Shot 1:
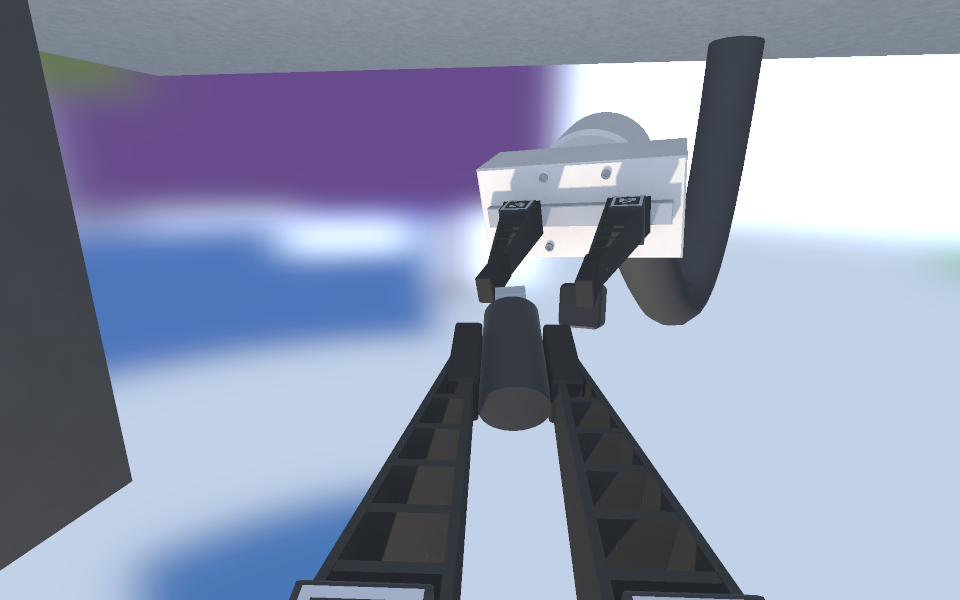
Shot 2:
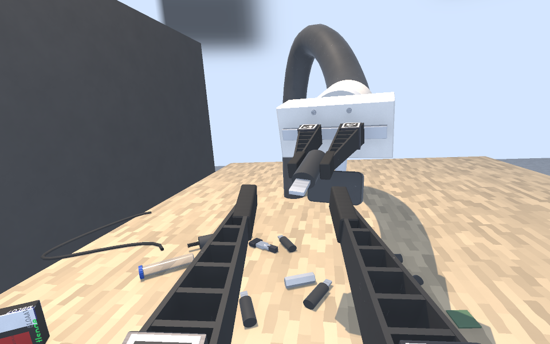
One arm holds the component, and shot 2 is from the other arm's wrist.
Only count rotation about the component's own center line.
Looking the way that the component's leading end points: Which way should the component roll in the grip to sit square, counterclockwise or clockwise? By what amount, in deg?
6° clockwise
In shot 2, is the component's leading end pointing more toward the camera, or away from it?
Toward
